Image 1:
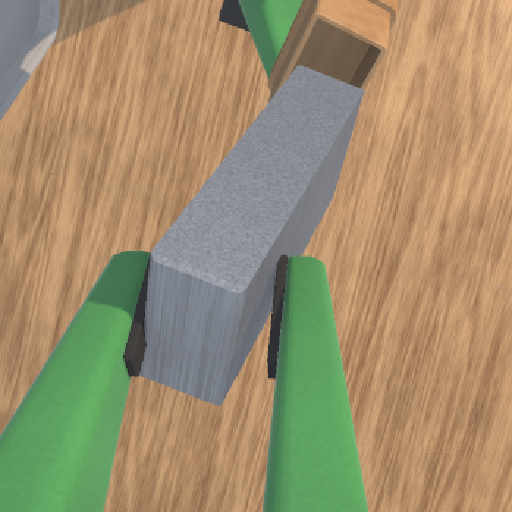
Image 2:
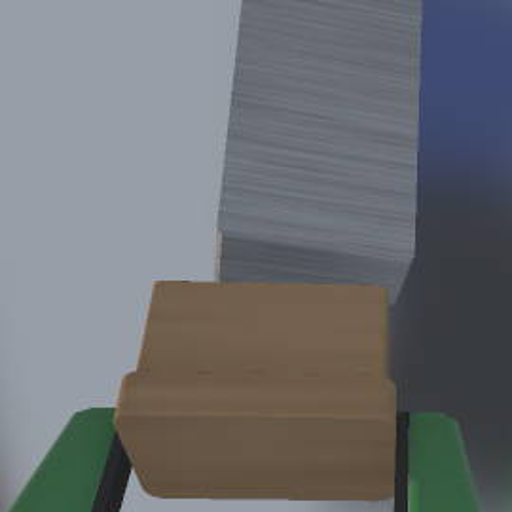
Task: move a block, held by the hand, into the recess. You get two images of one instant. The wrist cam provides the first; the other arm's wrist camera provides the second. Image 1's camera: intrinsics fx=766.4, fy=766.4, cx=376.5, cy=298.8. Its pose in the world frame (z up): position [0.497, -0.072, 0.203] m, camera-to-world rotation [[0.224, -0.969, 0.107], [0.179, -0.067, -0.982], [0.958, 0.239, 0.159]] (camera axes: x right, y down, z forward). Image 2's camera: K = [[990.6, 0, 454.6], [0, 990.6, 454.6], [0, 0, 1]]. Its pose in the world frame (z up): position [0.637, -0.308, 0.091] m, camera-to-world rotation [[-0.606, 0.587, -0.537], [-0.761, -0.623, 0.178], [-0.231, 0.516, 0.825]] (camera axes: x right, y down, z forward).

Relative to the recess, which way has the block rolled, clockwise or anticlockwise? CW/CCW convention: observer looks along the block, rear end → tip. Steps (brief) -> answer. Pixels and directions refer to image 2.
Across its tip, its midline runs from (220, 259) to (399, 284)
Matched to the recess, that would run from (221, 269) to (401, 275)
So it's rolled about 12° anticlockwise
So: anticlockwise

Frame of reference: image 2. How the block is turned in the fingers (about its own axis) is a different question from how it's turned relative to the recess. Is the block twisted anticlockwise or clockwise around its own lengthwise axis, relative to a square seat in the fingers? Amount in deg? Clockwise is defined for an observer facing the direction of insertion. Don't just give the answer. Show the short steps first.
Across its tip, its midline runs from (220, 259) to (399, 284)
Square in the fingers, that would run from (223, 249) to (393, 293)
So it's rolled about 13° clockwise
So: 13° clockwise

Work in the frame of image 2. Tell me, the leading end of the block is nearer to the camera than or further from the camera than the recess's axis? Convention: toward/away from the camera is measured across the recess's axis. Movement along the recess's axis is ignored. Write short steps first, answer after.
Image 2: tip at (311, 272), recess at (277, 323)
Image 1: tip at (318, 132), recess at (322, 87)
Let g be the gap along the axis, d the offset away from image 2's camera, and s the offset to the right in image 2
s ≈ 4.3 mm
In image 2 it looks 8.7 mm out along the axis: 0.78 g - 0.63 d + 0.01 s = 8.7
In image 1 it looks 1.1 mm across the axis (right is positive): 1.0 d - 0.09 s = 1.1
Solving: g = 12.3 mm, d = 1.5 mm
So: further

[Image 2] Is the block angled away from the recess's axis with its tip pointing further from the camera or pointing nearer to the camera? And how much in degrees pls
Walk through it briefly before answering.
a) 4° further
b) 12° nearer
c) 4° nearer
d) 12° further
Tip at (311, 272)
50 mm back along its center line: (329, 22)
If it were straight, that would be at (329, 69)
The difference has a component of 50.1 px nearer to the camera
At about 4.86 px/mm, that's 50.1 / 4.86 = 10.3 mm
Its rear end leans asin(10.3 / 50) = 12° that way, so its tip points further from the camera
So: d

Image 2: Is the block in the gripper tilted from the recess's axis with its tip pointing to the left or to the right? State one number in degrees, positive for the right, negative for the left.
+1
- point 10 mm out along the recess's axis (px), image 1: (317, 110)
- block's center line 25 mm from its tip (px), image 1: (281, 189)
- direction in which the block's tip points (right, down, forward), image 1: [0.24, -0.63, 0.74]
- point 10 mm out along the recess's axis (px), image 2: (283, 273)
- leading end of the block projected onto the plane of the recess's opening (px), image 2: (306, 333)
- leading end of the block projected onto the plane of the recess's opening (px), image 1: (323, 104)
